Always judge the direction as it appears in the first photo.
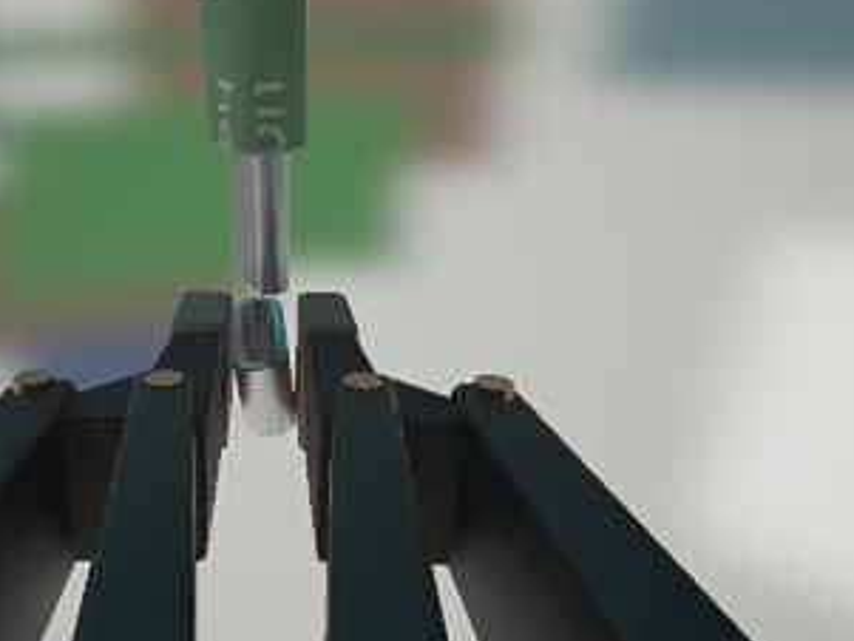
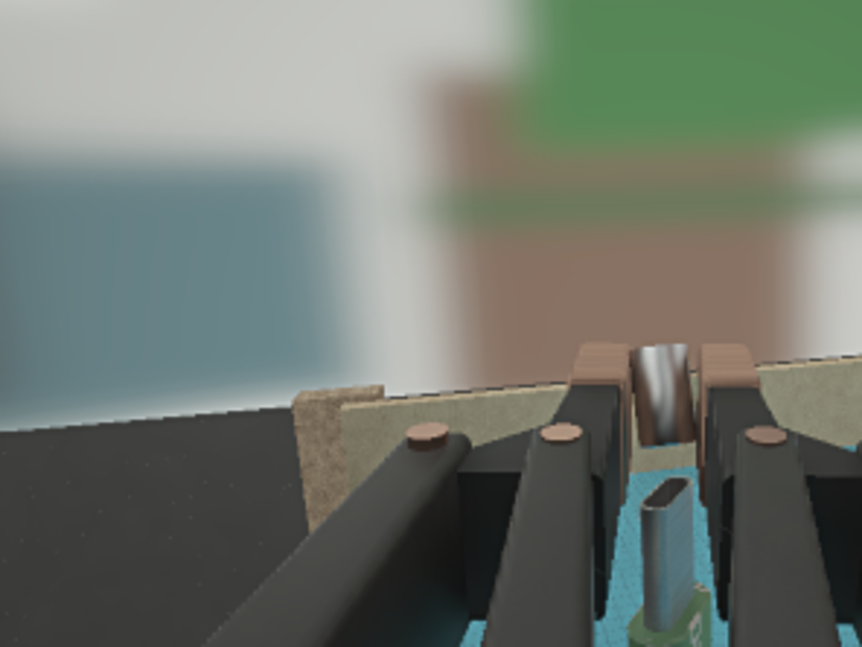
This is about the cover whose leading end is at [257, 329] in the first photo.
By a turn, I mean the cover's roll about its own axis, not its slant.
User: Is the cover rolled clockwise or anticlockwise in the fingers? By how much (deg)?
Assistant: 4° anticlockwise
